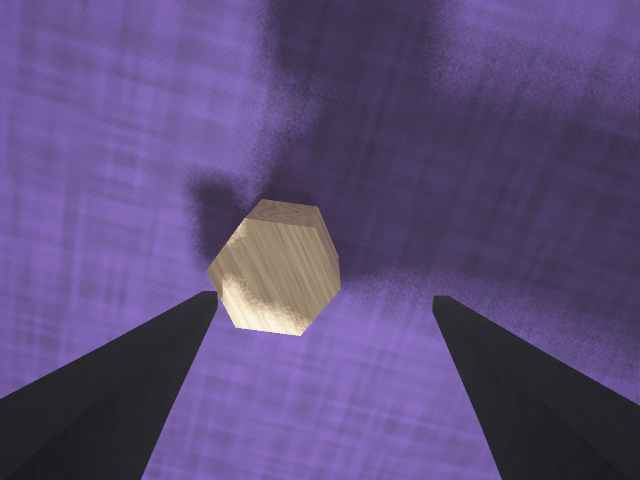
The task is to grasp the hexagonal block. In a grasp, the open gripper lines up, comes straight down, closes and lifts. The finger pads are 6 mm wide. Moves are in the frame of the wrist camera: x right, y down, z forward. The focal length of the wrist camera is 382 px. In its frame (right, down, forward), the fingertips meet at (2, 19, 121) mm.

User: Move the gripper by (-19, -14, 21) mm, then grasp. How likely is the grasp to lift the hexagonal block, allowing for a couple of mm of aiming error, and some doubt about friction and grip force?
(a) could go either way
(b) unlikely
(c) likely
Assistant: c

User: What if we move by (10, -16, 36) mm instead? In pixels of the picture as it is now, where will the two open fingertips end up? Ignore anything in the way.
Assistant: (265, 247) and (431, 249)
